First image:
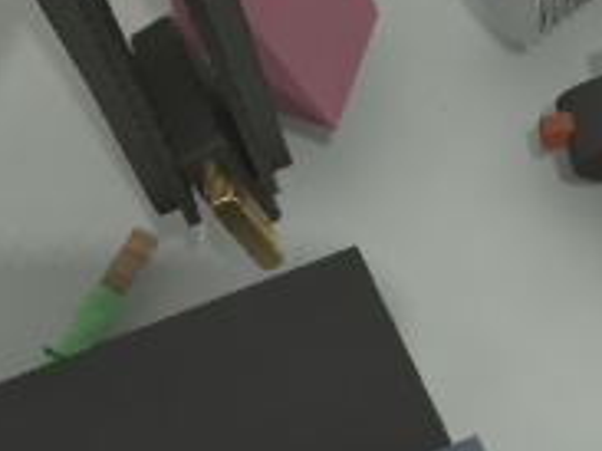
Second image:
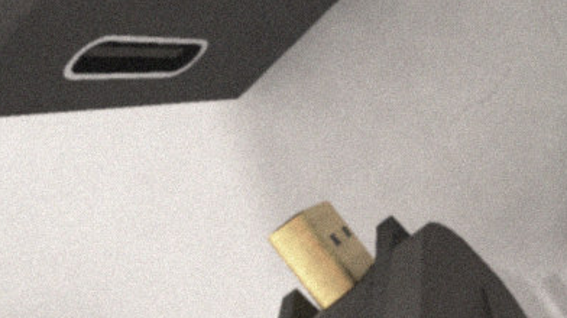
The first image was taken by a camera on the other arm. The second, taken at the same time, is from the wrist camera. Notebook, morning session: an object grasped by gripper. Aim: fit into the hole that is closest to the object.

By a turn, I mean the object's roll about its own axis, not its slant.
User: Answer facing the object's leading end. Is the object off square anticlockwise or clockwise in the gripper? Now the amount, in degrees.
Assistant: Anticlockwise, 11 degrees
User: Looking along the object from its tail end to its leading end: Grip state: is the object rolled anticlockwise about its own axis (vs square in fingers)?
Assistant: No
